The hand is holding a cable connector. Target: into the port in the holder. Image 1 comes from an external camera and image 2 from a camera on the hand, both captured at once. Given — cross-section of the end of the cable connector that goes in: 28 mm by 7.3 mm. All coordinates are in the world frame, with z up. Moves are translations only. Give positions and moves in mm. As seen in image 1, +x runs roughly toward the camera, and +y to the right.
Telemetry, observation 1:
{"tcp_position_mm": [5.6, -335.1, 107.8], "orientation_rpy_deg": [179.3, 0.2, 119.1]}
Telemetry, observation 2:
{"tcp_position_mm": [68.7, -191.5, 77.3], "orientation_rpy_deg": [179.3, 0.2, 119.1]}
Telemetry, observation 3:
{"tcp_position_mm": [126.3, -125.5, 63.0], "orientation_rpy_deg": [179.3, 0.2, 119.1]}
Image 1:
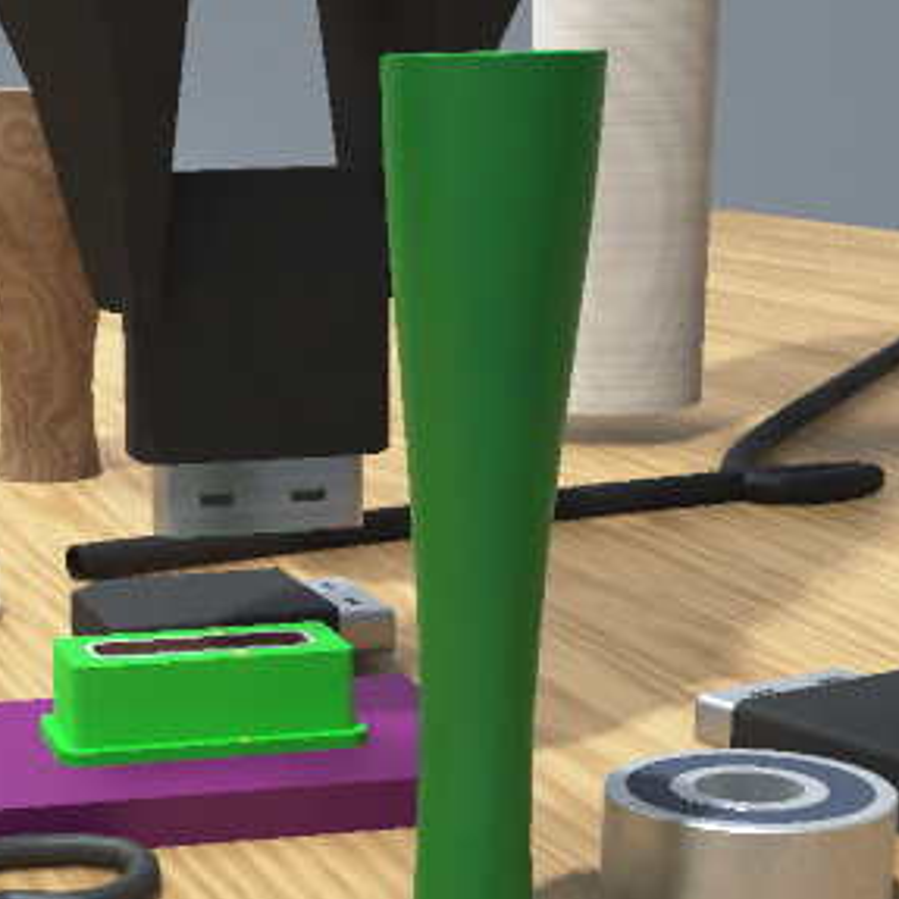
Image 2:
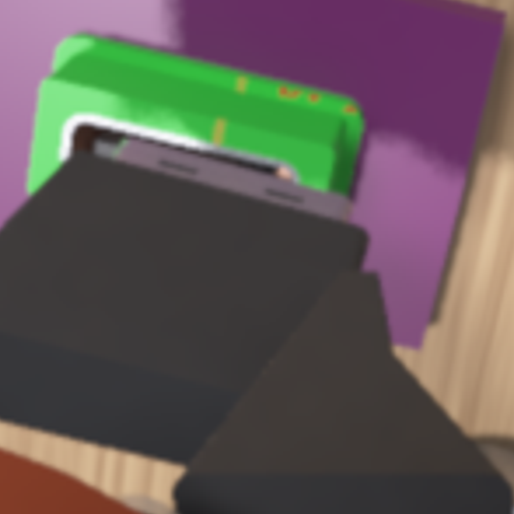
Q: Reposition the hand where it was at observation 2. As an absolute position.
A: [68.7, -191.5, 77.3]
